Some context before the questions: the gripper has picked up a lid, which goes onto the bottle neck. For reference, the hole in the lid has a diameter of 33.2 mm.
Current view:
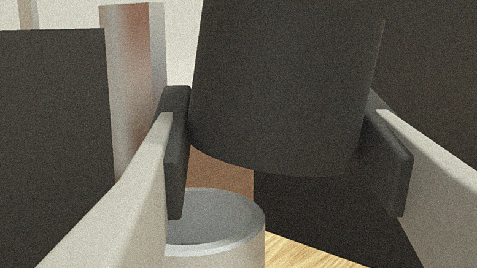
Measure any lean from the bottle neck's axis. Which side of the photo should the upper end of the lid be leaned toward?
The left.
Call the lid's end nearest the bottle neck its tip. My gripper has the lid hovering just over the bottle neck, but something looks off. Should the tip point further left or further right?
Further right.
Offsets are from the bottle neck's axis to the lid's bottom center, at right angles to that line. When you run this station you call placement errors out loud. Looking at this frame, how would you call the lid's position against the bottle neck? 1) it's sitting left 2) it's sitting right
2
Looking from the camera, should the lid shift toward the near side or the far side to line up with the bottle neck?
Near side
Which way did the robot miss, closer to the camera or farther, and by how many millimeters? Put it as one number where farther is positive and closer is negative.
+4.1 mm
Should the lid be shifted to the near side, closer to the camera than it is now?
Yes
